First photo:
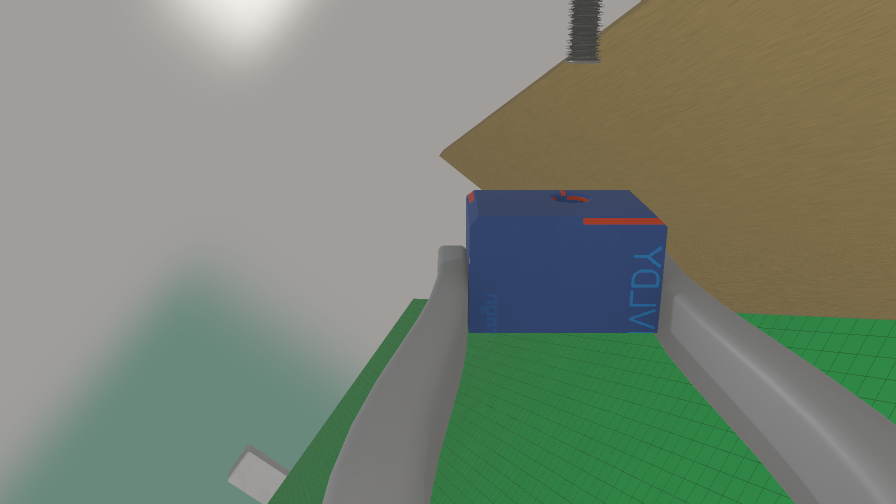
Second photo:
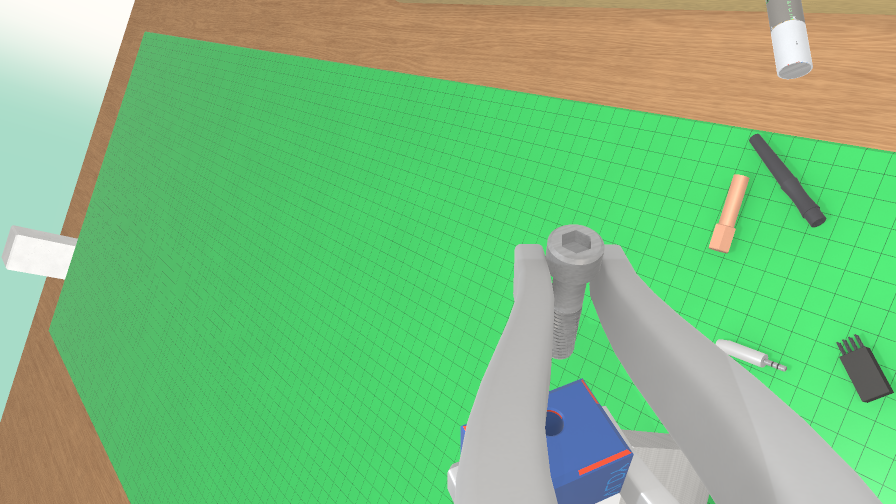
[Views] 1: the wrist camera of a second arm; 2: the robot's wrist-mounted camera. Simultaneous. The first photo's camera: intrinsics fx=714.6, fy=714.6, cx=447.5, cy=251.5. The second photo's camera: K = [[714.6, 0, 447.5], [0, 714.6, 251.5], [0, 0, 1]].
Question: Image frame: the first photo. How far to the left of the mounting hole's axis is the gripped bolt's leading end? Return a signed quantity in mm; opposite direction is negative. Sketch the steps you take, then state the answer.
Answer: Tip at [582, 62], mounting hole at [570, 197]
Gap along the axis ≈ 29.1 mm
Pushed straight in, it lands at [575, 193]
Its miss has a component of 4.9 px to the right
Scale that way ≈ 4.48 px/mm
Offset = 4.9 / 4.48 = 1.1 mm
So: -1.1

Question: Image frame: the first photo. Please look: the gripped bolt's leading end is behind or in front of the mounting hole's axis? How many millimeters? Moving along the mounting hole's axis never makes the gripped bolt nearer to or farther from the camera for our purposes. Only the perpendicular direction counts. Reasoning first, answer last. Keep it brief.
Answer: The first photo: tip at [582, 62], mounting hole at [570, 197]
The second photo: tip at [558, 347], mounting hole at [549, 421]
Let g be the gap along the axis, d the offset away from the first photo's camera, and s the offset to the right in the first photo
s ≈ 1.1 mm
In the first photo it looks 29.3 mm out along the axis: 0.97 g + 0.23 d = 29.3
In the second photo it looks 18.7 mm out along the axis: 0.52 g + 0.76 d + 0.4 s = 18.7
Solving: g = 29.3 mm, d = 4.0 mm
So: Behind, 4.0 mm

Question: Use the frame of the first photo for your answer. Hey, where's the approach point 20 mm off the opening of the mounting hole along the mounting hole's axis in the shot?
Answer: [575, 107]

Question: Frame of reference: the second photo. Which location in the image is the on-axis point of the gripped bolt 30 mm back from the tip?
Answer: [571, 268]

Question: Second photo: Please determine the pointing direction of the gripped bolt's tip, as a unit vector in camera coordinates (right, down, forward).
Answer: [0.01, 0.69, 0.72]

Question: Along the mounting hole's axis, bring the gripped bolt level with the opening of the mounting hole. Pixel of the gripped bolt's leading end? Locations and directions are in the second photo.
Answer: [548, 408]

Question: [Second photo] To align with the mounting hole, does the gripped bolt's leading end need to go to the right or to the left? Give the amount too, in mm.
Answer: Right, 1.0 mm

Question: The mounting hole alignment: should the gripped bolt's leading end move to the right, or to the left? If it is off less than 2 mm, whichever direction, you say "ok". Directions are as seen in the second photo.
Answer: ok
